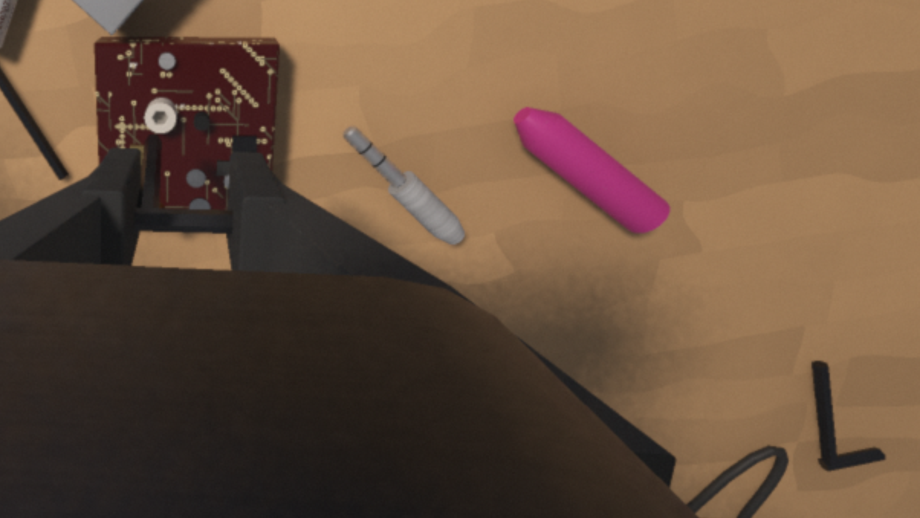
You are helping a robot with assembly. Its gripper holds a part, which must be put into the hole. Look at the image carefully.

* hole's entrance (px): (160, 118)
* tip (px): (153, 141)
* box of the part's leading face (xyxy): [145, 134, 161, 148]
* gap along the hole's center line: 28.5 mm
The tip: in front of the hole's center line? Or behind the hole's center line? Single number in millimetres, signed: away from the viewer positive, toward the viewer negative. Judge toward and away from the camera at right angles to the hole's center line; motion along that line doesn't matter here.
-0.7
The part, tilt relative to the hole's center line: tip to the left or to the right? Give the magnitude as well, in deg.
4° left
